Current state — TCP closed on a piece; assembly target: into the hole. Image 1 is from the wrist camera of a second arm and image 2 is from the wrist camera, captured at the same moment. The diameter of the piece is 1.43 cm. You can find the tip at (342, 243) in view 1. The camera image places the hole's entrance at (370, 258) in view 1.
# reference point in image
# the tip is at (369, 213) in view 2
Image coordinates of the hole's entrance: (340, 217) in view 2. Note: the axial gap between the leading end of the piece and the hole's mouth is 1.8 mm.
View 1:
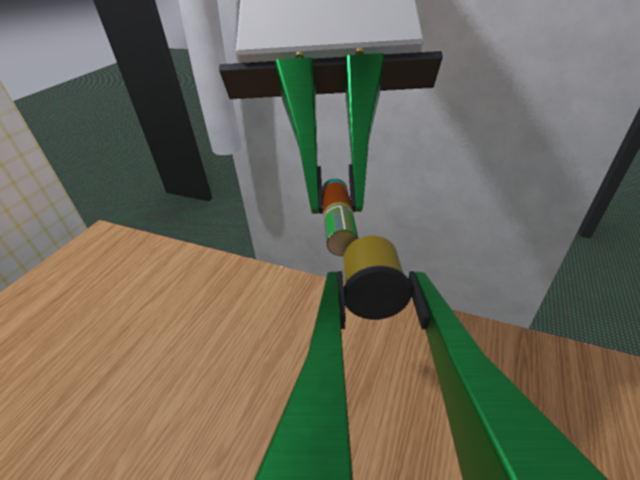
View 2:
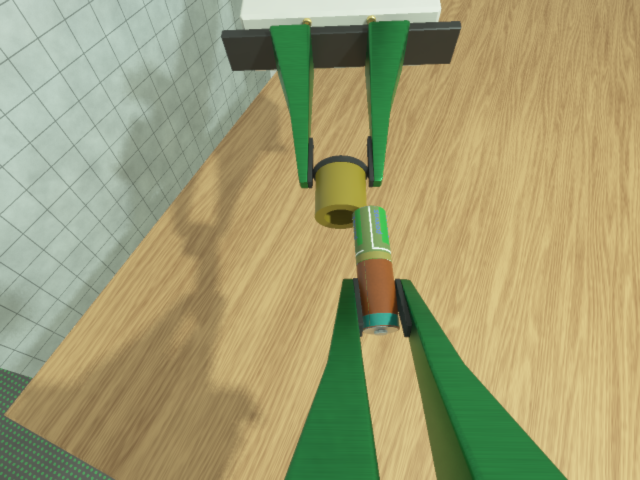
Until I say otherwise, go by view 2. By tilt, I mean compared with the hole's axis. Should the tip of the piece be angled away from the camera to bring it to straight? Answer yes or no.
no

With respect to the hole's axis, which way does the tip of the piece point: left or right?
Left

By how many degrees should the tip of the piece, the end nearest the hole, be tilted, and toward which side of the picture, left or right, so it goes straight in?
3° to the right

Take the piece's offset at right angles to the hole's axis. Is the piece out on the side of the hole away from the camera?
No

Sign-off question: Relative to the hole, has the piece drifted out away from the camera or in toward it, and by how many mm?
In toward the camera, 5.9 mm

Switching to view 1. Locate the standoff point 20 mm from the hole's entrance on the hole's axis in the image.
(365, 233)

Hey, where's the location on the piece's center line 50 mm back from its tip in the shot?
(334, 190)

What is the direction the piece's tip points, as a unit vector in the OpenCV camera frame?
[0.04, 0.57, -0.82]

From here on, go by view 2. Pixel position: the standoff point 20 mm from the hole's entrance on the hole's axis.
(341, 258)

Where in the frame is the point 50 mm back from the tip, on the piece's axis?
(380, 330)

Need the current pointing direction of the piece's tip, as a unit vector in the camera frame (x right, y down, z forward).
[-0.03, -0.90, 0.44]

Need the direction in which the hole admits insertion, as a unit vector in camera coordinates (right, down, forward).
[0.01, -0.91, 0.41]

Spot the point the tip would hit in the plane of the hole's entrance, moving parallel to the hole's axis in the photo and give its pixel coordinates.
(368, 210)

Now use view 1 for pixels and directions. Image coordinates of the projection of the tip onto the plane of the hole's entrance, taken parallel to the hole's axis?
(343, 246)
